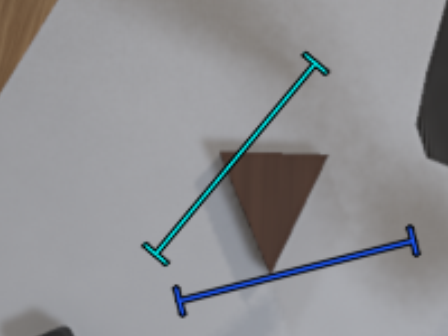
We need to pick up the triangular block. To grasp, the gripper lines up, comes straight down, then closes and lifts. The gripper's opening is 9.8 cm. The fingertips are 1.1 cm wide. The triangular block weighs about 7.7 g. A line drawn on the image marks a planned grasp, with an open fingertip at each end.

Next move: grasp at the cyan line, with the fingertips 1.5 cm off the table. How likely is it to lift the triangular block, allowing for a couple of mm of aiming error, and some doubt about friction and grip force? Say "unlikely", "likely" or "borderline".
unlikely
